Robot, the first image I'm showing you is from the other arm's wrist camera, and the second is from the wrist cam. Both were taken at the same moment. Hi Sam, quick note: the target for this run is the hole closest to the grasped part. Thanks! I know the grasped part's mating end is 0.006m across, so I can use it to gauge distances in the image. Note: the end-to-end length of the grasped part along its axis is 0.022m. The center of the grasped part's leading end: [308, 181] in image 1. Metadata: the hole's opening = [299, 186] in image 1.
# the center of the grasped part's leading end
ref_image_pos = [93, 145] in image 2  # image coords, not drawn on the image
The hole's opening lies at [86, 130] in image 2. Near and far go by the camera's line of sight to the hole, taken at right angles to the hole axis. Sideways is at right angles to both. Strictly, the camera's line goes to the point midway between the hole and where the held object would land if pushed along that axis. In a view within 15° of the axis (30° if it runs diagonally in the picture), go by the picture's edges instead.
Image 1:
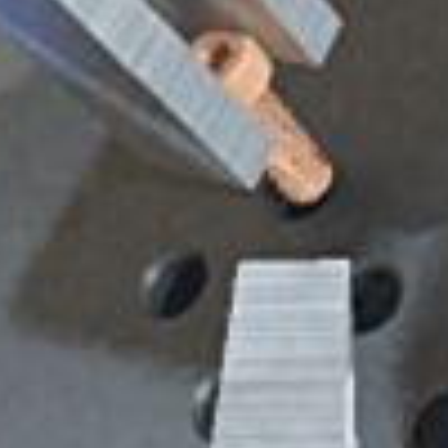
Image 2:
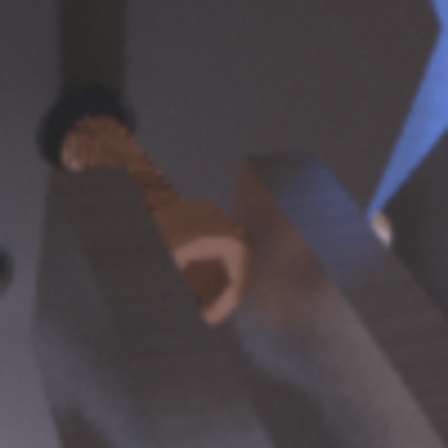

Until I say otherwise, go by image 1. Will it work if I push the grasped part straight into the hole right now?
Not yet. Swing the grasped part's tail end 4° left and 4° towards the camera, pivoting on its tip. Shift the grasped part 1.1 mm left and 0.9 mm away from the camera. Then guide it straight in.
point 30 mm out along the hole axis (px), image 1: [153, 36]
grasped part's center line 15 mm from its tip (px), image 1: [242, 99]
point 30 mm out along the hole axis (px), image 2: [202, 359]
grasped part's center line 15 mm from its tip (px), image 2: [162, 235]
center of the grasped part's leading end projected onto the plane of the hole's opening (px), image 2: [92, 143]
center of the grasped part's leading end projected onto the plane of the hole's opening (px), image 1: [310, 183]

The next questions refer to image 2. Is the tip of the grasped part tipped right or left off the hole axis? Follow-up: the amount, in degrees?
6° left

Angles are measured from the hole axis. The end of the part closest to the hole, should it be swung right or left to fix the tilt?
It should be swung right.
